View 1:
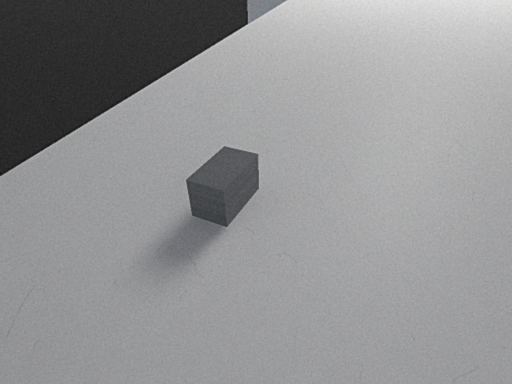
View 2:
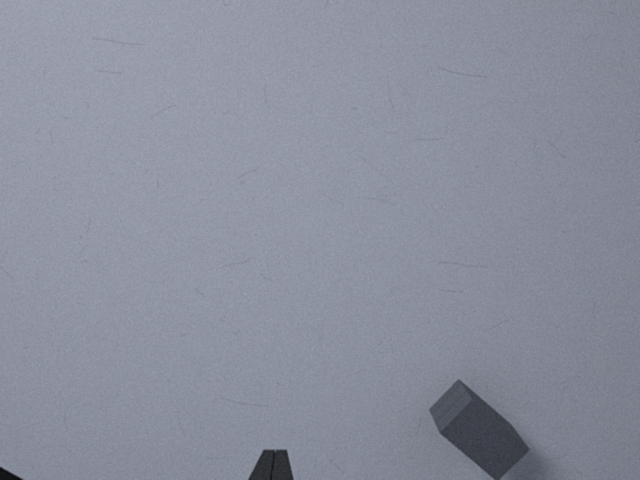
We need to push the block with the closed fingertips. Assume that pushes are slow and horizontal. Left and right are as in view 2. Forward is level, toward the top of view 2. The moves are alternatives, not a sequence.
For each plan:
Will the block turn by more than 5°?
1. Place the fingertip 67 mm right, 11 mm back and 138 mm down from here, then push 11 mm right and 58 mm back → Yes.
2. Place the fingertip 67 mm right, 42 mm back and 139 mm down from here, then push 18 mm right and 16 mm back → No.
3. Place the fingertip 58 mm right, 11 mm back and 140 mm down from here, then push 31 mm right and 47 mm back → No.
